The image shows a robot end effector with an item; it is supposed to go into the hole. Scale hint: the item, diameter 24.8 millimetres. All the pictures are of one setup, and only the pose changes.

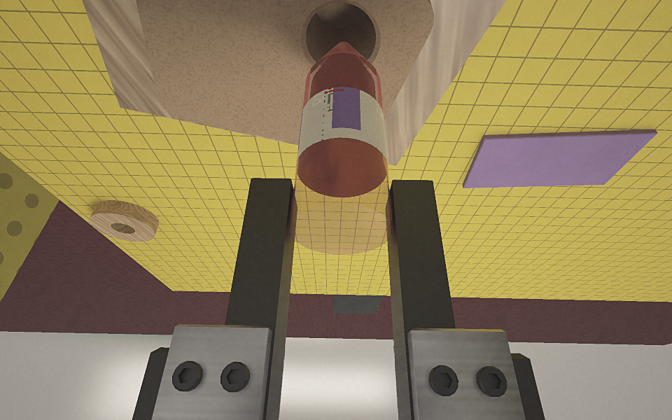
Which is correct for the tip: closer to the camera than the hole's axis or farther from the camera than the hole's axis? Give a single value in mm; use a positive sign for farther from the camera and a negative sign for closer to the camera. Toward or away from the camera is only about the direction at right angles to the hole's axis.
2.1

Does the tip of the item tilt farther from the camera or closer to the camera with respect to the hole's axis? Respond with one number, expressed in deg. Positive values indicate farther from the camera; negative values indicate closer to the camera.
0
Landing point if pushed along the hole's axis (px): [343, 48]
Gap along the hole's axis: 0.7 mm

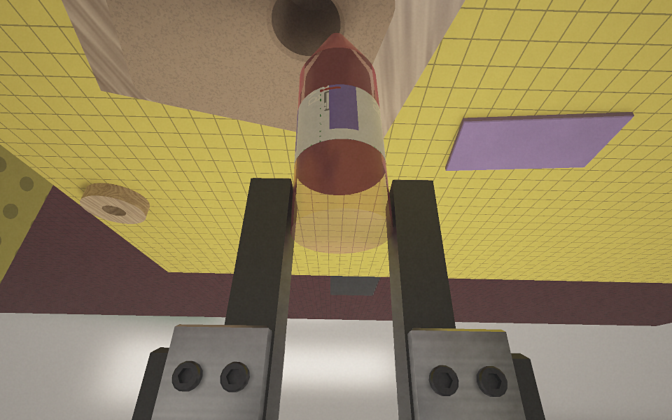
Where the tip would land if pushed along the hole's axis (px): [337, 28]
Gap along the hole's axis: 7.8 mm

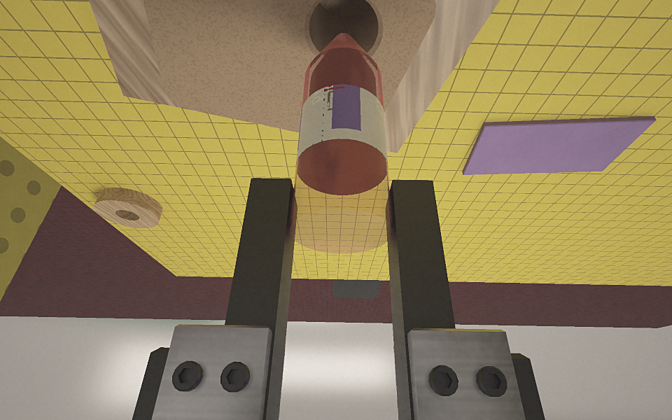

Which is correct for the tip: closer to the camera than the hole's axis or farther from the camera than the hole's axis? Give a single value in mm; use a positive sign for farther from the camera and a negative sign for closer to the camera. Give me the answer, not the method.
-0.3

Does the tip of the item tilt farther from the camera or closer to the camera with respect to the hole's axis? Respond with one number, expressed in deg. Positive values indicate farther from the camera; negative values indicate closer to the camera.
0
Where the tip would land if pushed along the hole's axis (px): [343, 32]
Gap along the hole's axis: 5.4 mm

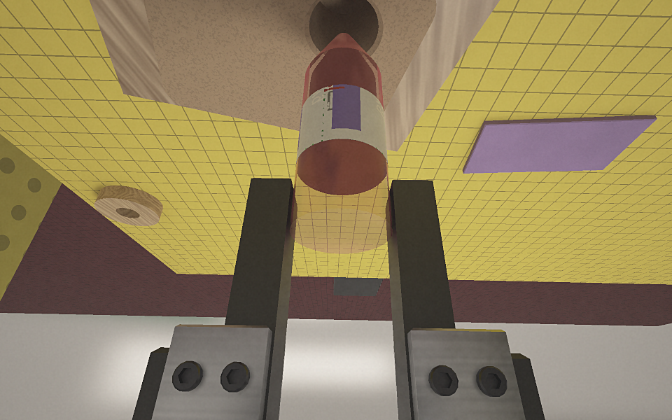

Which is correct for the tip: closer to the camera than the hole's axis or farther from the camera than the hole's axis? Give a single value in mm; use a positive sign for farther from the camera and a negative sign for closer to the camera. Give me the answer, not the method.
0.0

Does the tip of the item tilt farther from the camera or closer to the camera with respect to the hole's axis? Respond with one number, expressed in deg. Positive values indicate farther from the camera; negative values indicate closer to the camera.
0
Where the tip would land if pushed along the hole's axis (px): [343, 31]
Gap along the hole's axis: 5.6 mm

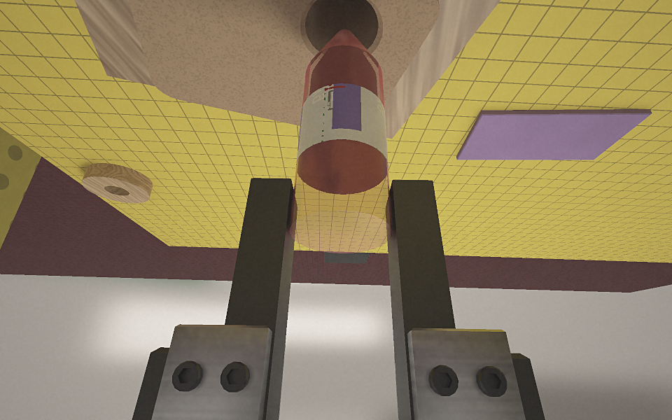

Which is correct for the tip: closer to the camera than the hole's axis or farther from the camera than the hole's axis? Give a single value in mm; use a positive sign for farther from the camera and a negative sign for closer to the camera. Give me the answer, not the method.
2.0

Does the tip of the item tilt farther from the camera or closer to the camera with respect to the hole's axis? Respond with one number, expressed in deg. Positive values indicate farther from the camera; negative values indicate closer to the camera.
5
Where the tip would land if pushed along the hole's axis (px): [344, 36]
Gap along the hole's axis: 0.4 mm

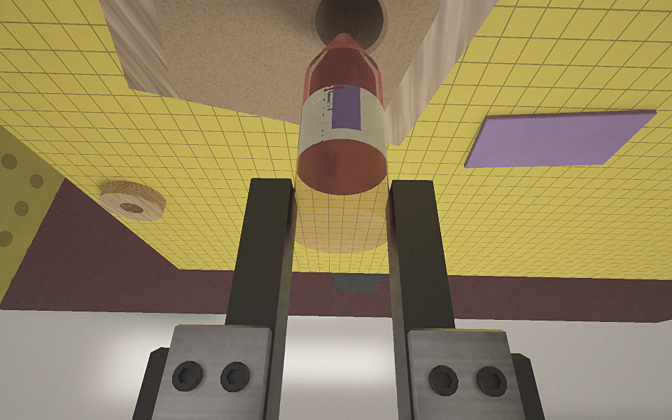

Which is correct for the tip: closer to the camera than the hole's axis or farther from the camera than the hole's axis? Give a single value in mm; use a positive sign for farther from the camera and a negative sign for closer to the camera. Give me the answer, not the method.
-0.1

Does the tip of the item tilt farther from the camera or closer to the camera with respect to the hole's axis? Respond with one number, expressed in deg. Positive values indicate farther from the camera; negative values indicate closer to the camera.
0
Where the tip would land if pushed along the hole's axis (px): [343, 25]
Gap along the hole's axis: 9.5 mm
